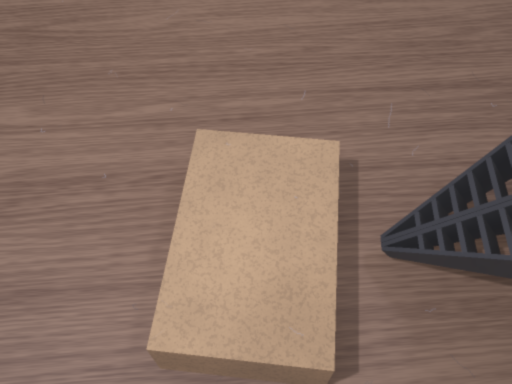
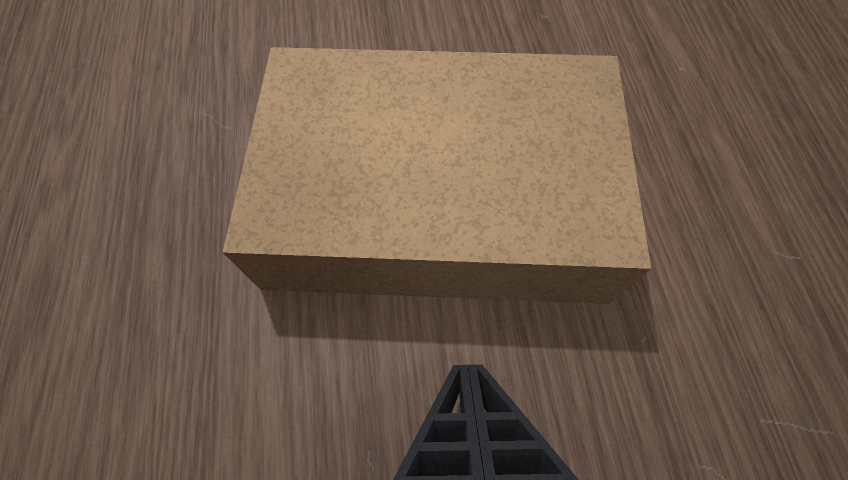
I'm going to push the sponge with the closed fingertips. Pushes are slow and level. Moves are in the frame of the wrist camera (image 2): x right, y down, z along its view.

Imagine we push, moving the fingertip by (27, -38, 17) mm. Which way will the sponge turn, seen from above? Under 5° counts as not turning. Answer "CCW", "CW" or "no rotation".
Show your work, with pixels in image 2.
The push goes from (467, 377) to (555, 229).
In image 2, it goes mostly up.
The center of mass is at (437, 173). Projected to the push's height, it's at (437, 183).
The push's line passes right of the center of mass.
Pushing up, right of the center of mass, turns it counterclockwise.
Answer: CCW

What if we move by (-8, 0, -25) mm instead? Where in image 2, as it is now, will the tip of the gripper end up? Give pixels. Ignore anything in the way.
(439, 412)

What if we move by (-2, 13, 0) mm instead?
(458, 428)

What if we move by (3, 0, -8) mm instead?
(481, 387)

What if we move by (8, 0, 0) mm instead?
(496, 377)
